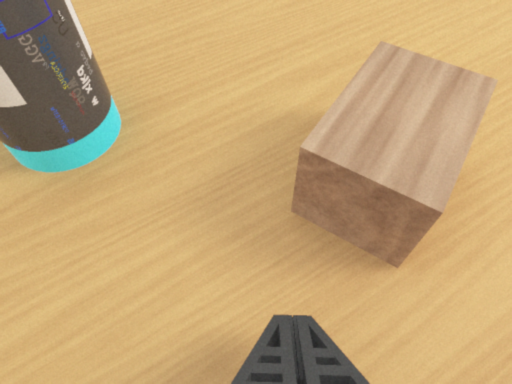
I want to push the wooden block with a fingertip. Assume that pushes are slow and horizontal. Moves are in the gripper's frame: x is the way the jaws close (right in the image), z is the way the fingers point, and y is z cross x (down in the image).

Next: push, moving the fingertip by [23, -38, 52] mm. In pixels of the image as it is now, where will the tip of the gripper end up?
[343, 169]

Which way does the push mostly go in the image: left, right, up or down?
up

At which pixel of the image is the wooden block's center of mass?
[389, 149]

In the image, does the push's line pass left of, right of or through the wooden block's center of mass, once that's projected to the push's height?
Left of it

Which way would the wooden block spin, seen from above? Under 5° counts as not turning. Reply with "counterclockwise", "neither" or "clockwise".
clockwise
